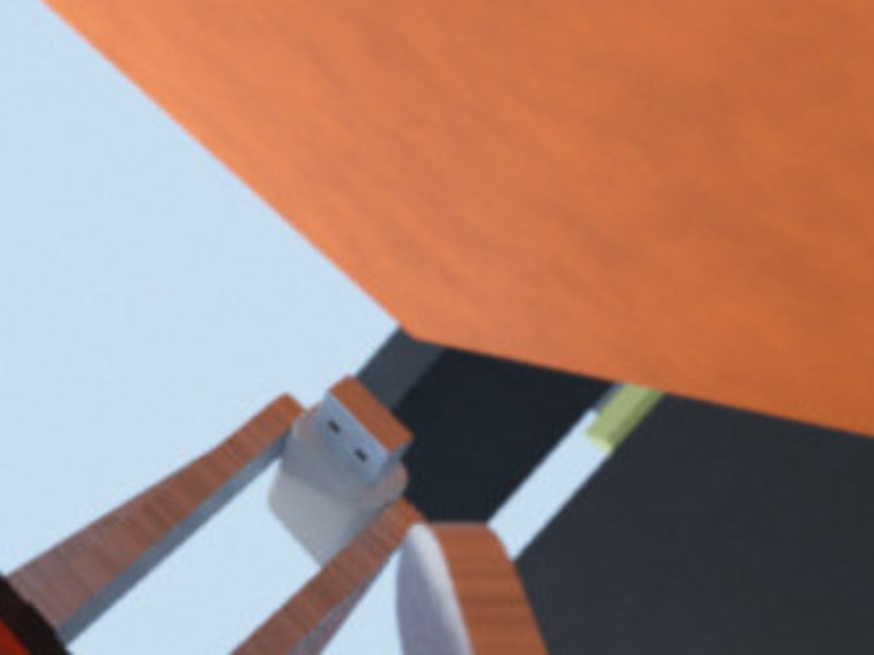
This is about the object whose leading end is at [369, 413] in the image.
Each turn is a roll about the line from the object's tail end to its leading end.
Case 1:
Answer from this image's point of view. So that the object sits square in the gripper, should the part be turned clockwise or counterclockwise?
Counterclockwise

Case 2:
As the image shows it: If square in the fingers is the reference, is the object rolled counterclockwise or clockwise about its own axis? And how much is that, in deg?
Clockwise, 5 degrees
